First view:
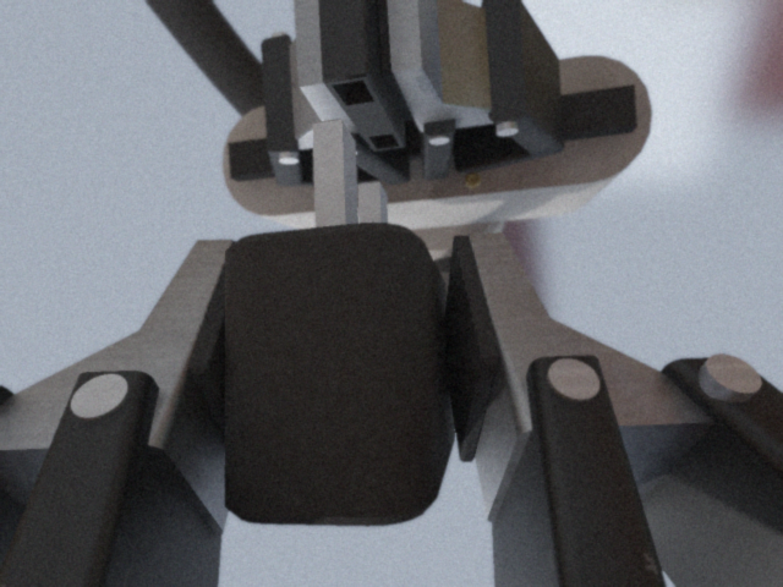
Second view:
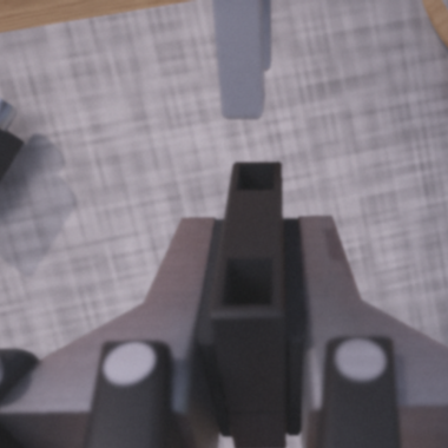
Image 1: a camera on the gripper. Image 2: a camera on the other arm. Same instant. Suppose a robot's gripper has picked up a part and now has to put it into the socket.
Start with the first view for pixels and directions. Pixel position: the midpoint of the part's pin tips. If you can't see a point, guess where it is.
(356, 162)
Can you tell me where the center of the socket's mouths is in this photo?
(371, 120)
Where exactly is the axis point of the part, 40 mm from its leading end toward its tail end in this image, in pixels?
(366, 418)
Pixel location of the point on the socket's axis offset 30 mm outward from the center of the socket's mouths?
(379, 279)
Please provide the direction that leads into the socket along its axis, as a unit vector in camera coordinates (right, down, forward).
[-0.06, -1.00, 0.04]
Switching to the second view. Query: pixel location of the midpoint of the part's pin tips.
(252, 86)
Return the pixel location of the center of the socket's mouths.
(252, 220)
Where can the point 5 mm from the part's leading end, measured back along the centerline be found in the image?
(250, 41)
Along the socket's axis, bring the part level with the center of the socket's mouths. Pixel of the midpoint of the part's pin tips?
(257, 172)
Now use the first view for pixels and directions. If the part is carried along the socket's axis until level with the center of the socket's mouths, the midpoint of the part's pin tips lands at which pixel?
(352, 89)
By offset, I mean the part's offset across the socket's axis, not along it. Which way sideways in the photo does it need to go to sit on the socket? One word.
right
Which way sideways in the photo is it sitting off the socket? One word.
left
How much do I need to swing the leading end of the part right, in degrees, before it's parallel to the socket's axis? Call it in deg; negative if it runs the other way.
-1
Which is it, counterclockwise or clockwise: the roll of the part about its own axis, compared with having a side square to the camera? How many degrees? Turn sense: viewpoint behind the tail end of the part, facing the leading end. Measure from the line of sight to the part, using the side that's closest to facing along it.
Counterclockwise, 15°
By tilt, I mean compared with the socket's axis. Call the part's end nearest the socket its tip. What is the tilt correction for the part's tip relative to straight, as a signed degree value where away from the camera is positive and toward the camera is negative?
-5°
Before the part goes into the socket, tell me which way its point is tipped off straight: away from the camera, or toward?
Away
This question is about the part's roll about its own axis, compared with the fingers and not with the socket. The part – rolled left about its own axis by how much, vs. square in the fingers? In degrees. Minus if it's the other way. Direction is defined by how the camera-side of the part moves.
12
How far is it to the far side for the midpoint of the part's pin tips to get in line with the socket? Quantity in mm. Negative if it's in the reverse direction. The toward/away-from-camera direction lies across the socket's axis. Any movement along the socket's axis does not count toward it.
11.9
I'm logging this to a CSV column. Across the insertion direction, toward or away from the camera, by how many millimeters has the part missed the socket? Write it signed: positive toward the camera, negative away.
11.9
